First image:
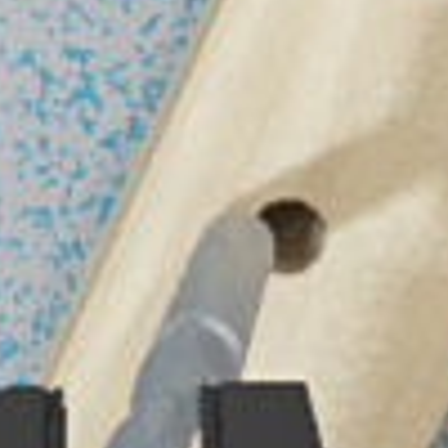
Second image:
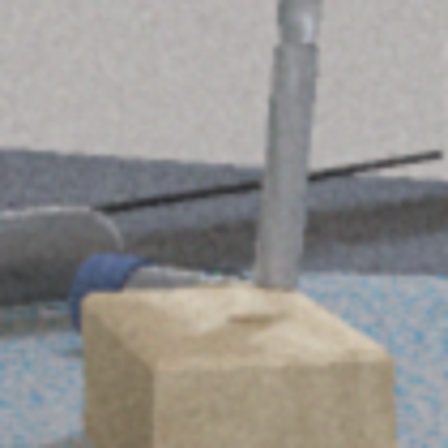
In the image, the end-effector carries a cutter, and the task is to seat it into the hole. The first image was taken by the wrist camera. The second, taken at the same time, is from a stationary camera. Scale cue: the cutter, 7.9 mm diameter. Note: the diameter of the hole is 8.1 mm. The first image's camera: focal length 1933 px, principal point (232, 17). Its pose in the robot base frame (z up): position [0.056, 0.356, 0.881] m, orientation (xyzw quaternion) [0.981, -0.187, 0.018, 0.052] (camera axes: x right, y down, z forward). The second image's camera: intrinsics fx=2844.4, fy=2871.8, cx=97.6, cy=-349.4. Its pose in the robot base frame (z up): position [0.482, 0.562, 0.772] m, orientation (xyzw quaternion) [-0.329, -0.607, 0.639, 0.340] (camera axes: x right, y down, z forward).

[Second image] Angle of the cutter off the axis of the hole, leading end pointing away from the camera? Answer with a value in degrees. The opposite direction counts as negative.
-5

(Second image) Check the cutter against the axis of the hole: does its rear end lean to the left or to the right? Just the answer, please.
right

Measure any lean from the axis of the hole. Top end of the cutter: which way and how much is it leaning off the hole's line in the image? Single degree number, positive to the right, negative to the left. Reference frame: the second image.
6°

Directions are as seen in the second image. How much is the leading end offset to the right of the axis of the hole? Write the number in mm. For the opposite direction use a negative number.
4.4

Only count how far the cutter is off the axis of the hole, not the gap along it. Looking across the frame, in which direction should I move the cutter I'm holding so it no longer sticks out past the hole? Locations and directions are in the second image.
To the left.

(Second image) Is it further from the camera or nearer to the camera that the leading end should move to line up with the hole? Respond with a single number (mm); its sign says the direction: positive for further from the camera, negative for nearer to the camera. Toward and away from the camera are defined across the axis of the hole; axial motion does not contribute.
-3.4

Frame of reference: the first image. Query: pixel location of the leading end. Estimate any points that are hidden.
(236, 246)

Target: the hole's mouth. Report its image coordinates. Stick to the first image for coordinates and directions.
(287, 238)

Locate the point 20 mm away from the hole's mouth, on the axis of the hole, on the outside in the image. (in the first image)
(304, 281)

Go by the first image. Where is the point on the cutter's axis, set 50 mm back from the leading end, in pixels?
(184, 392)

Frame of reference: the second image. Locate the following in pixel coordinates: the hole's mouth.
(250, 317)

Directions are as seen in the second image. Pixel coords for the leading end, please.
(275, 289)

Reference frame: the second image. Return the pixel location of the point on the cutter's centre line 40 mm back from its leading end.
(295, 55)

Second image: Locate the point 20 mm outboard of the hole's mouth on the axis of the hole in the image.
(249, 199)

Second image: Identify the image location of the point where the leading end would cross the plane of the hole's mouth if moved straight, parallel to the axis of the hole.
(275, 314)

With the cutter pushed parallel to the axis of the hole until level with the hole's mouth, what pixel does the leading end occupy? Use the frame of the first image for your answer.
(234, 238)
